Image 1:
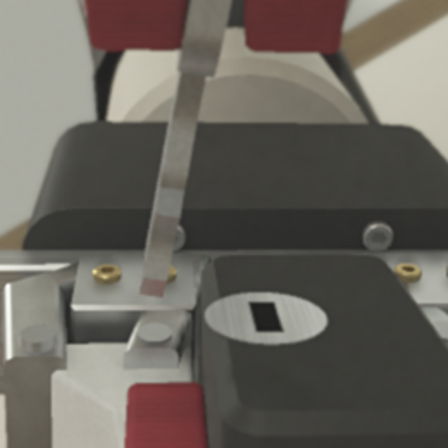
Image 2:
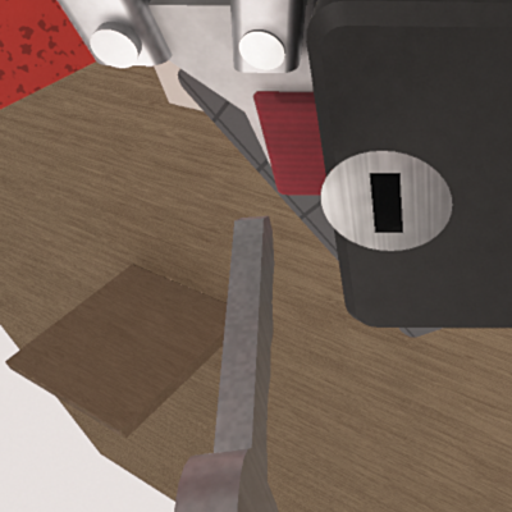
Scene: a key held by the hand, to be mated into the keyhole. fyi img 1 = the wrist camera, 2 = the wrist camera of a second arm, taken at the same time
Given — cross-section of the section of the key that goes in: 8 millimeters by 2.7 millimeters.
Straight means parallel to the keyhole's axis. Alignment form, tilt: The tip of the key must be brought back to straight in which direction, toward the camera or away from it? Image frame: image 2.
The tip must be brought back 3° away from the camera.

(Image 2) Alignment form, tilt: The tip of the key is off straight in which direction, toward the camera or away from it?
The tip is off straight by 3° toward the camera.
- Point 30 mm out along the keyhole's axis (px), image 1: [274, 57]

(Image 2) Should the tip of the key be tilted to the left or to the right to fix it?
The tip should be tilted to the right.

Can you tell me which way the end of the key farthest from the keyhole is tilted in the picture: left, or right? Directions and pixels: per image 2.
Right
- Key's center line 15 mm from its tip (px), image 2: [250, 349]
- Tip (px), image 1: [151, 291]
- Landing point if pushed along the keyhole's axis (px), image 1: [151, 318]
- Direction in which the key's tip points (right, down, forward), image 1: [-0.19, 0.95, 0.24]
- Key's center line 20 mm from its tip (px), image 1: [182, 124]
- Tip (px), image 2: [257, 224]
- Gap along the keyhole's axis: 3 mm
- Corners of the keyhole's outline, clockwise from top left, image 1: [247, 302], [274, 302], [284, 332], [255, 333]
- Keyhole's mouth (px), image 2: [387, 203]
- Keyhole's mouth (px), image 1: [265, 316]
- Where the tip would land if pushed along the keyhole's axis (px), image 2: [264, 203]
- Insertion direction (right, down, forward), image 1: [-0.03, 0.99, 0.16]

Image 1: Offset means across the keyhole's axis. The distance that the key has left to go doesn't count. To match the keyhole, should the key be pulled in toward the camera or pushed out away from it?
Pushed out

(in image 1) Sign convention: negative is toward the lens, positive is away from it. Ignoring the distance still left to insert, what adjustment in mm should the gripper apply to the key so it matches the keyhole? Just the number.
1

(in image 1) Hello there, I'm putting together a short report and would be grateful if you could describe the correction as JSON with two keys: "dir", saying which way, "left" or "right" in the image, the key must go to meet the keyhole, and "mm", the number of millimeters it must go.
{"dir": "right", "mm": 13}
